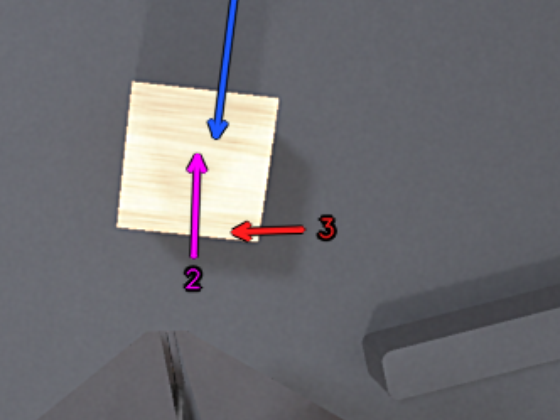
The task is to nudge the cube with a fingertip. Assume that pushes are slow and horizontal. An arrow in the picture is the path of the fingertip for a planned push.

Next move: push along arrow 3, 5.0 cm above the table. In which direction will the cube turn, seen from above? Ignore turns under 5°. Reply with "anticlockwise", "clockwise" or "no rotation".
clockwise
